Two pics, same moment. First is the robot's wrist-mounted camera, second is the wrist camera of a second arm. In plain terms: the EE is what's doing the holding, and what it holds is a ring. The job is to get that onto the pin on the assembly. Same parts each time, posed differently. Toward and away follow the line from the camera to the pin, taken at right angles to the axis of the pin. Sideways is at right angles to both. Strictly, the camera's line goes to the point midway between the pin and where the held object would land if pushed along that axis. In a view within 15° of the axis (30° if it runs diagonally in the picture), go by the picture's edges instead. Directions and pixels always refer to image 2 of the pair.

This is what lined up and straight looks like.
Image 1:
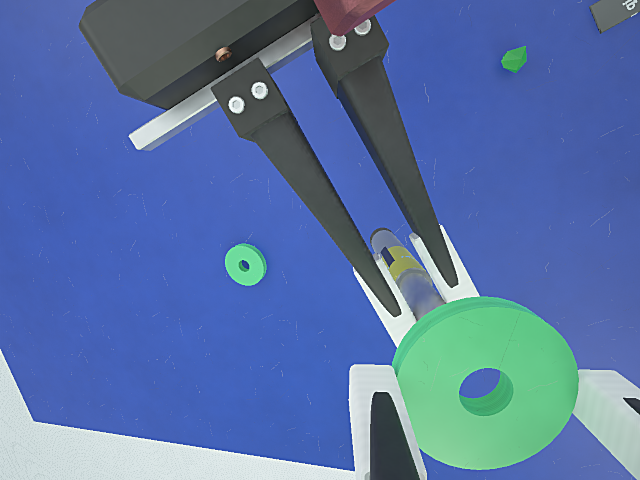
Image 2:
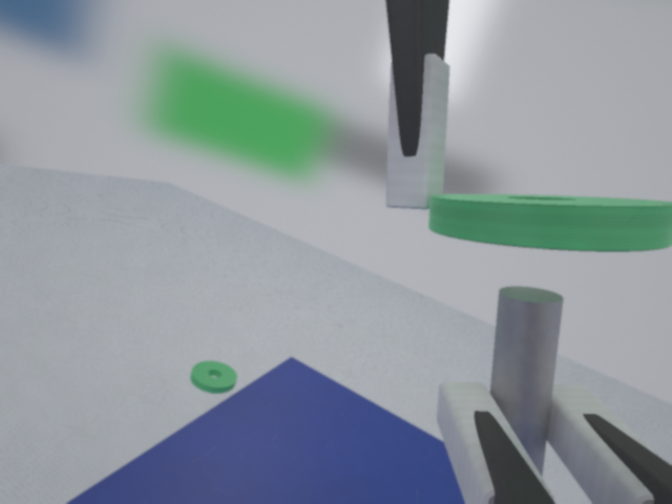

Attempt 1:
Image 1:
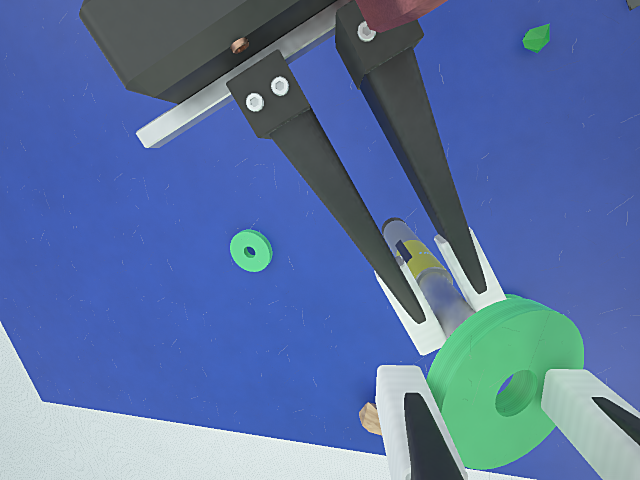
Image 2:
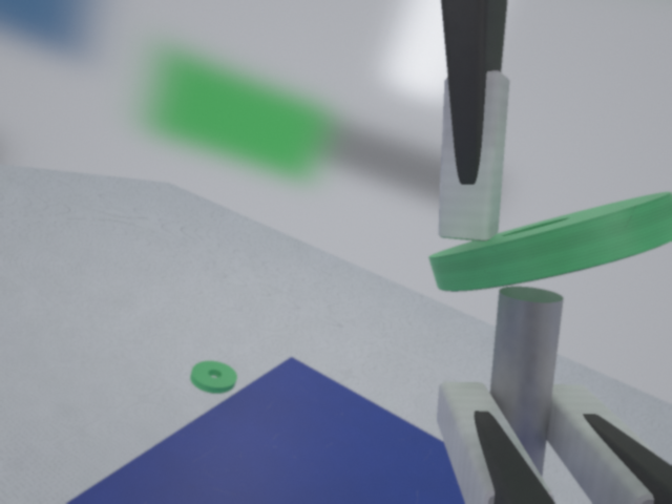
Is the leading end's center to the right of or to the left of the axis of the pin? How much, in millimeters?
2.1 mm right
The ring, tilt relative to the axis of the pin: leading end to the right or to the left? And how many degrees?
20.6° right
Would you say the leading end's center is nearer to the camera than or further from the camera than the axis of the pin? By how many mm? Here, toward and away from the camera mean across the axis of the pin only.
2.1 mm nearer
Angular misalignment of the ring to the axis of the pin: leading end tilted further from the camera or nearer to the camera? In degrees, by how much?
2.7° nearer
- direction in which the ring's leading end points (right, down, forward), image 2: [0.28, 0.96, -0.03]

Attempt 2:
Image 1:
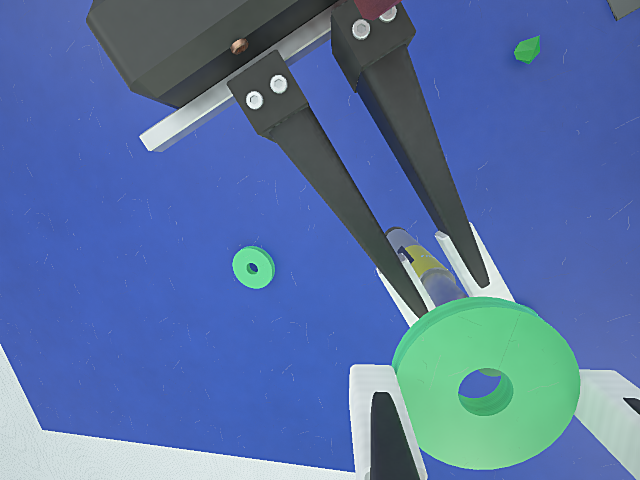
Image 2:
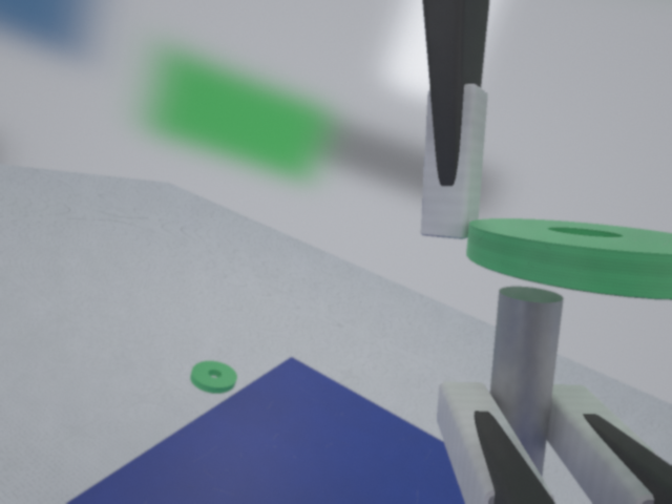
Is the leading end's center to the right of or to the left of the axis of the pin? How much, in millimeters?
8.2 mm right
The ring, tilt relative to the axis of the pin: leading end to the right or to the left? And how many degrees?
2.0° left
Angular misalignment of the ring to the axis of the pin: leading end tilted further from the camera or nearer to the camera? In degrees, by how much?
0.0°
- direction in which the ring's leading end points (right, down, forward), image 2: [-0.04, 0.98, 0.20]
